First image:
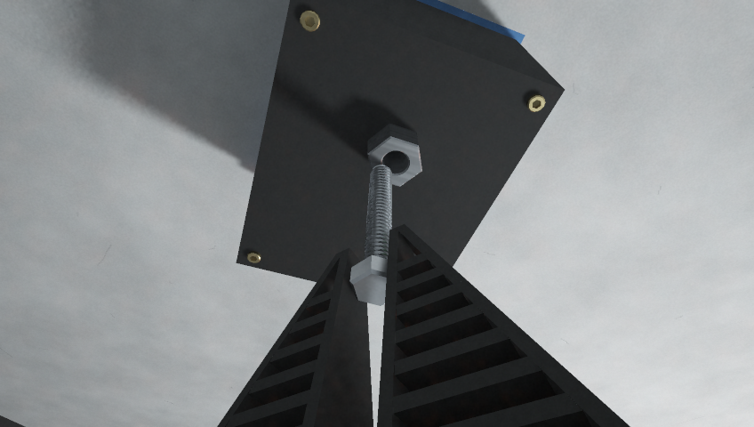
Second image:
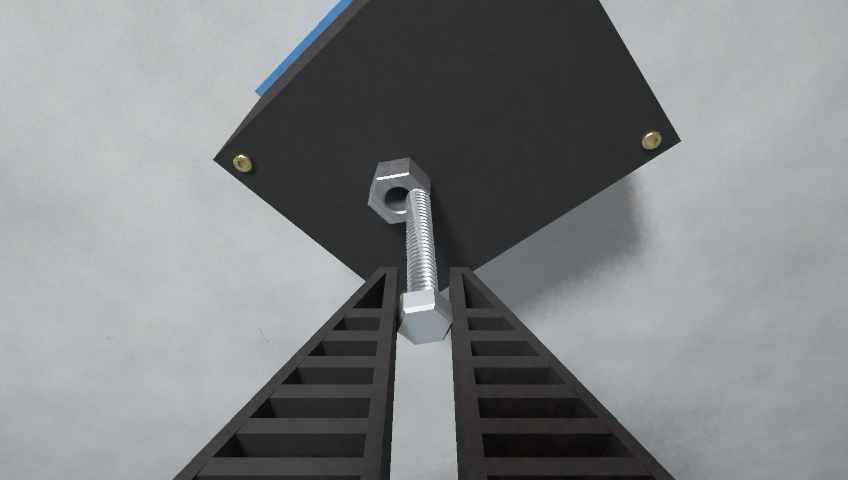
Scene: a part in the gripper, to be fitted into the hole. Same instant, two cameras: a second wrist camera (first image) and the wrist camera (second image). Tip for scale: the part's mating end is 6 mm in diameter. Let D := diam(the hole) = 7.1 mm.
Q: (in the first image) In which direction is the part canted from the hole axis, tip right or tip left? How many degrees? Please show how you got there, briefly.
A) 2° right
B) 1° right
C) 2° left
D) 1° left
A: Tip at (381, 173)
30 mm back along its center line: (378, 248)
If it were straight, that would be at (382, 246)
The difference has a component of 4.5 px left
At about 4.62 px/mm, that's 4.5 / 4.62 = 1.0 mm
Its tail end leans asin(1.0 / 30) = 2° that way, so its tip points right
=> A

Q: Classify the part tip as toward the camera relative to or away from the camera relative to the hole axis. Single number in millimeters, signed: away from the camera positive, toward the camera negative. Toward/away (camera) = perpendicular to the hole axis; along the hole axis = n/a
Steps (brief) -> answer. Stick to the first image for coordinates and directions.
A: The first image: tip at (381, 173), hole at (395, 163)
The second image: tip at (418, 198), hole at (398, 200)
Let g be the gap along the axis, d the offset away from the first image's camera, and s the offset to the right in the first image
s ≈ -3.9 mm
In the first image it looks 2.4 mm out along the axis: 0.5 g + 0.86 d + 0.03 s = 2.4
In the second image it looks -0.9 mm out along the axis: 0.53 g - 0.79 d - 0.3 s = -0.9
Solving: g = 0.2 mm, d = 2.8 mm
=> 2.8
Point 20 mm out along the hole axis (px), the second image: (394, 250)
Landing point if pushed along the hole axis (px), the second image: (418, 197)
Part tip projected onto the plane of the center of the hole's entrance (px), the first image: (381, 172)
